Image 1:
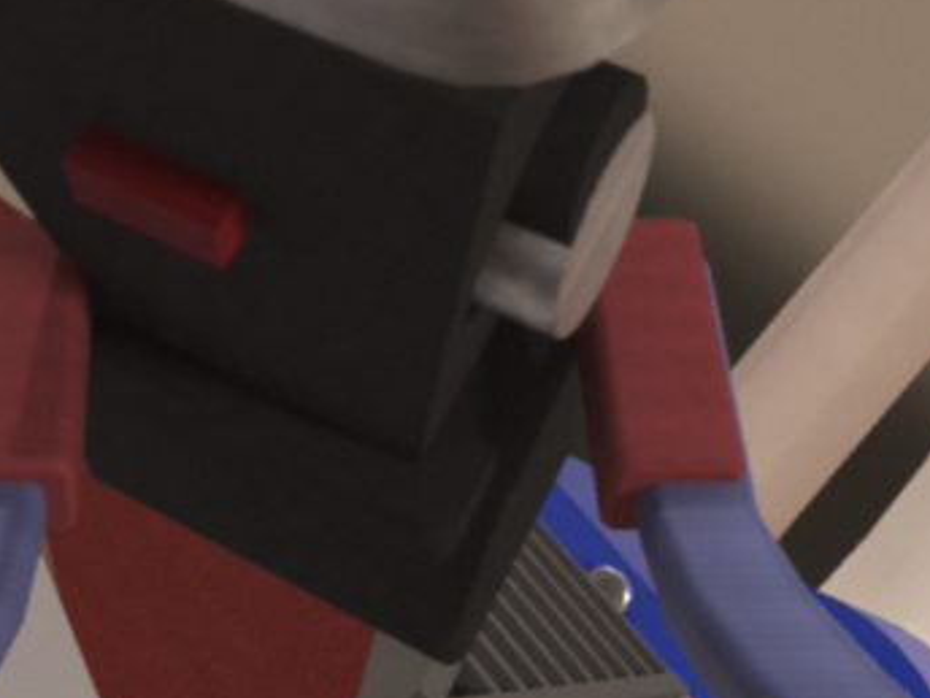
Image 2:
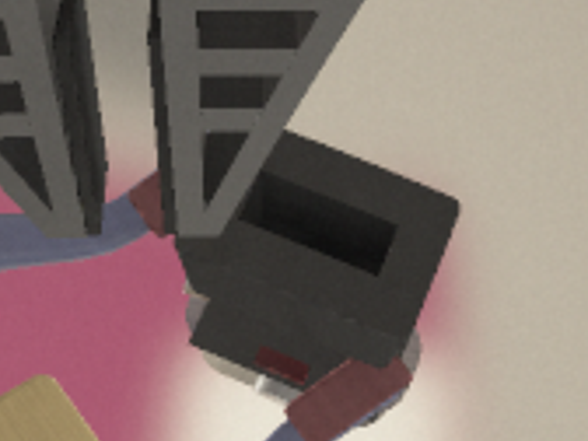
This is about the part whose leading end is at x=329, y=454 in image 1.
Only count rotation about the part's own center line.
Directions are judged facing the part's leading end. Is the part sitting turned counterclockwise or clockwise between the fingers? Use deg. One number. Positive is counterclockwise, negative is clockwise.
31
